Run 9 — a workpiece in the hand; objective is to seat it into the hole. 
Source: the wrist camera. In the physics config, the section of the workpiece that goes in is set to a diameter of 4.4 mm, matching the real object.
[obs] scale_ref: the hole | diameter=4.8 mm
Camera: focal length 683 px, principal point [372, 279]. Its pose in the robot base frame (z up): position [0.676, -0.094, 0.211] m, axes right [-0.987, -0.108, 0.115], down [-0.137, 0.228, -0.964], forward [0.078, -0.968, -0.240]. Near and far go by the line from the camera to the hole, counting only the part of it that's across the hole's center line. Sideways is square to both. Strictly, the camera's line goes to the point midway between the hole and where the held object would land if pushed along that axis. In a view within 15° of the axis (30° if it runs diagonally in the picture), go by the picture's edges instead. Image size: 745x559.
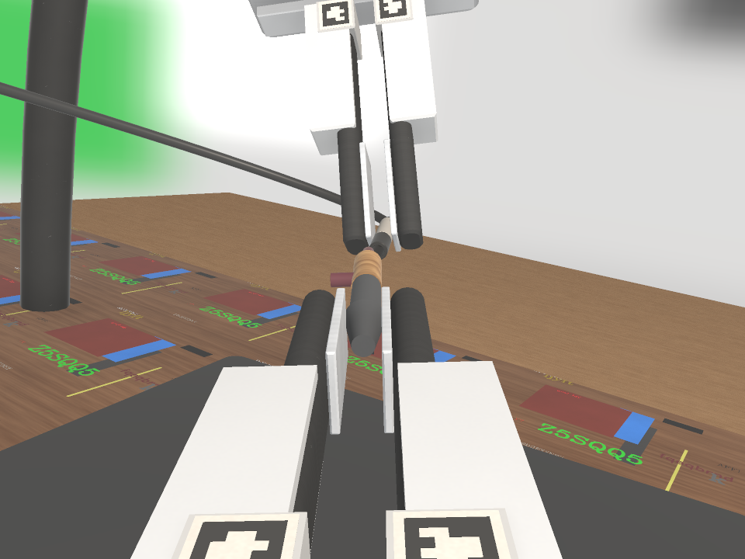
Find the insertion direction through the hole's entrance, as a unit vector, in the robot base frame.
[0.00, -1.00, 0.09]
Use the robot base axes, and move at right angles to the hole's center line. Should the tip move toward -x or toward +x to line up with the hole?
-x
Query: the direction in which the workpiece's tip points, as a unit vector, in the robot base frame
[0.11, -0.99, 0.09]
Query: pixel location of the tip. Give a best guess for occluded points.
[368, 251]
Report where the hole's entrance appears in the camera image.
[377, 251]
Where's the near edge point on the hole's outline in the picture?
[380, 245]
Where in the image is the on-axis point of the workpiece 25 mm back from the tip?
[367, 272]
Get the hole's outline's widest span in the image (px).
12
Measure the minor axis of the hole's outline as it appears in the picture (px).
12
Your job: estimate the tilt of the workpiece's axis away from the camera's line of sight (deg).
17
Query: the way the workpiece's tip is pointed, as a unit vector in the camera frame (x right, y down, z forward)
[0.01, -0.32, 0.95]
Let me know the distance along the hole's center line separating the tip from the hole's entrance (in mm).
4.0
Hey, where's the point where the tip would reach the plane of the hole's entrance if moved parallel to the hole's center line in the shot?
[369, 249]
